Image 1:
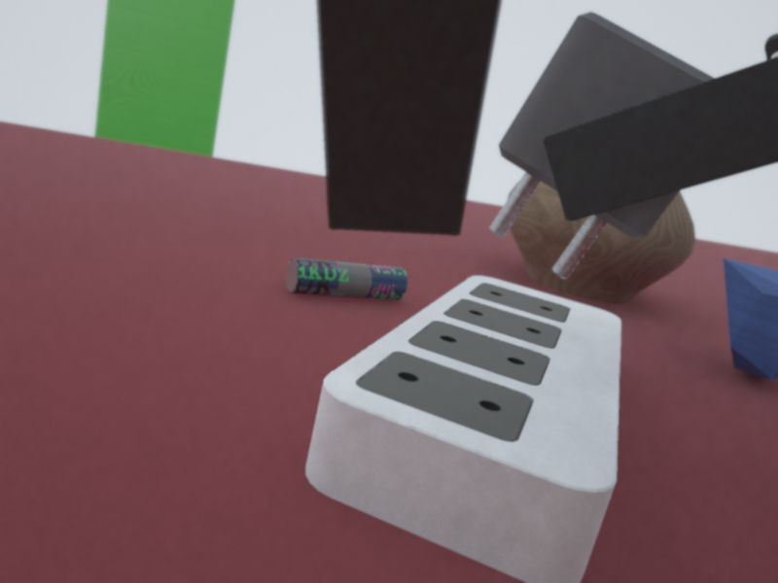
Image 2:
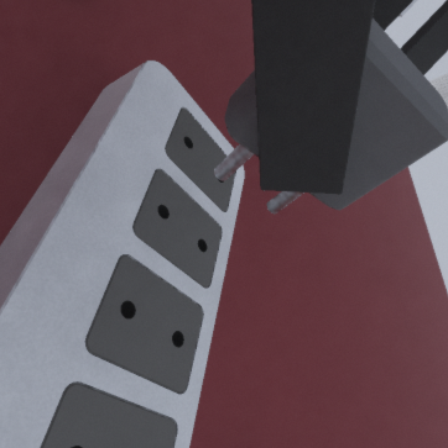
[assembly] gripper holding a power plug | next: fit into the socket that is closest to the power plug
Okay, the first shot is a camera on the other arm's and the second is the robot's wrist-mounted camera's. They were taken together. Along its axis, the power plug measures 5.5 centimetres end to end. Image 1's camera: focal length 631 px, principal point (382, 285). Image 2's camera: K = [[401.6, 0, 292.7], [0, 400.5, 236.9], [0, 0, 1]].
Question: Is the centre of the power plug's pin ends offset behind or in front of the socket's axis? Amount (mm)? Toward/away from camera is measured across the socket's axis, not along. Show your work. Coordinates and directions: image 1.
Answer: Image 1: tip at (526, 253), socket at (481, 349)
Image 2: tip at (246, 192), socket at (183, 229)
Let g be the gap along the axis, d the offset away from image 1's camera, and s the offset to the right in image 1
s ≈ 4.7 mm
In image 1 it looks 26.7 mm out along the axis: 0.95 g + 0.31 d = 26.7
In image 2 it looks -3.9 mm across the axis (down is positive): 0.72 d - 0.69 s = -3.9
Solving: g = 28.4 mm, d = -0.9 mm
Final answer: In front, 0.9 mm
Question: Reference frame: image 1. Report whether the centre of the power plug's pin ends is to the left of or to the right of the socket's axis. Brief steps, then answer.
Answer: Tip at (526, 253), socket at (481, 349)
Gap along the axis ≈ 28.4 mm
Pushed straight in, it lands at (498, 355)
Its miss has a component of 17.8 px to the right
Scale that way ≈ 3.8 px/mm
Offset = 17.8 / 3.8 = 4.7 mm
Final answer: Right
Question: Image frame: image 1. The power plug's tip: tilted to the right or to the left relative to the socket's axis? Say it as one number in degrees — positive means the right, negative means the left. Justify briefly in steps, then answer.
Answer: Tip at (526, 253)
50 mm back along its center line: (649, 73)
If it were straight, that would be at (583, 50)
The difference has a component of 69.1 px to the right
At about 4.47 px/mm, that's 69.1 / 4.47 = 15.5 mm
Its rear end leans asin(15.5 / 50) = 18° that way, so its tip points to the left
Final answer: -18
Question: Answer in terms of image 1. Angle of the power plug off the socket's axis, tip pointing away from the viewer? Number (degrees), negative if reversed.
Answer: 3
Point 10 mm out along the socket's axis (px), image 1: (490, 315)
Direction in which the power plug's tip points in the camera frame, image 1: [-0.48, 0.81, 0.35]
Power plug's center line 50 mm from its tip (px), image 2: (384, 76)
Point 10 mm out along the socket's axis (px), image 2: (207, 220)
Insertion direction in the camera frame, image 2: [-0.87, 0.27, 0.42]
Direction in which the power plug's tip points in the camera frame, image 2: [-0.67, 0.44, 0.60]
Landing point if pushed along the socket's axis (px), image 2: (174, 220)
